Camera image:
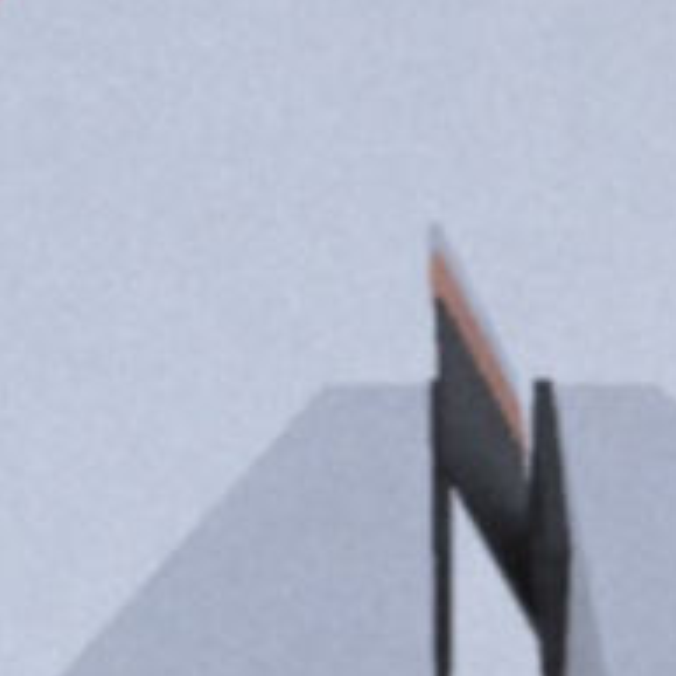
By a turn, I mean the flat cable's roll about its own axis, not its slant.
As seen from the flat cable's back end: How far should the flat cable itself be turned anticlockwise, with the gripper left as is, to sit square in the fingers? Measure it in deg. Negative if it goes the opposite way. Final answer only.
-25
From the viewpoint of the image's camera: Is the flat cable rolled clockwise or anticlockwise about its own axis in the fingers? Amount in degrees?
anticlockwise, 25 degrees
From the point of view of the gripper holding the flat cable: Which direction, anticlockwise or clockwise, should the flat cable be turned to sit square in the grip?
clockwise
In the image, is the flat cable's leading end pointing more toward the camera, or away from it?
away
